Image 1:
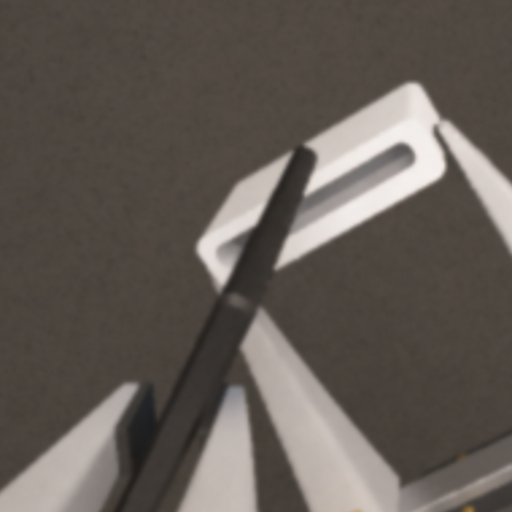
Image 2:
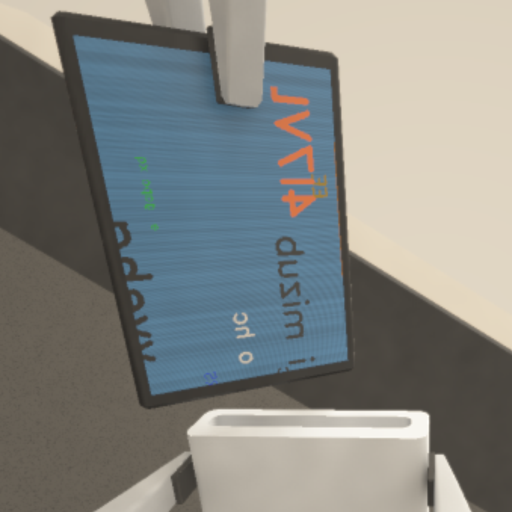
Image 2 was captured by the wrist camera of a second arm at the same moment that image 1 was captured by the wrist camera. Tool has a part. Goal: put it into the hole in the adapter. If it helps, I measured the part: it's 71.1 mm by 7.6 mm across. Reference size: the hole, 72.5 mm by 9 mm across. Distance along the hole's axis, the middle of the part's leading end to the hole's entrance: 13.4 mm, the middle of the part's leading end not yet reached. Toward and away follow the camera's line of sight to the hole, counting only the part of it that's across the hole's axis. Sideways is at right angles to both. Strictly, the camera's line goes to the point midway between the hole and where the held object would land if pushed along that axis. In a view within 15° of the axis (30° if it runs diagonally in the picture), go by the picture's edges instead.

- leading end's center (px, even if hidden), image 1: (260, 248)
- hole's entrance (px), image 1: (313, 207)
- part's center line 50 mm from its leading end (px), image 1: (225, 323)
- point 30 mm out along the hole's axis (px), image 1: (301, 241)
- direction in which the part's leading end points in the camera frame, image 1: [0.01, -0.36, 0.93]
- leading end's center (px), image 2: (258, 385)
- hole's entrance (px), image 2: (310, 421)
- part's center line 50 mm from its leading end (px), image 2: (238, 238)
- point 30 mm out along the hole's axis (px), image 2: (303, 341)
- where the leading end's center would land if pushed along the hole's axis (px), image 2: (263, 420)
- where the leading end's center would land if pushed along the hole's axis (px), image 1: (267, 232)
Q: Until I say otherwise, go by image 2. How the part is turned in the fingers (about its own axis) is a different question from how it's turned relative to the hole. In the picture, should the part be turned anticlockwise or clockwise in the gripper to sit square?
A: anticlockwise
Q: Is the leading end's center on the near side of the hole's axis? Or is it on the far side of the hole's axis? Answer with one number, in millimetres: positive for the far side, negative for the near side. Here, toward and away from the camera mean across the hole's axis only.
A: 6.0
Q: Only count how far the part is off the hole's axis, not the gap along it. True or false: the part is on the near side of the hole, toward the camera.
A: False
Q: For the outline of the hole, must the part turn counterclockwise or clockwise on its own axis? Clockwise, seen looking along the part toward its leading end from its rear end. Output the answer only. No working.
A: clockwise
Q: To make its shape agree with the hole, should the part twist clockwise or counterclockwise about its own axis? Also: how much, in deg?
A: clockwise, 32 degrees
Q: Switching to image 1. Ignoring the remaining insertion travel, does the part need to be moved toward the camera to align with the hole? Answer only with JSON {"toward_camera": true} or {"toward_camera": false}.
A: {"toward_camera": true}
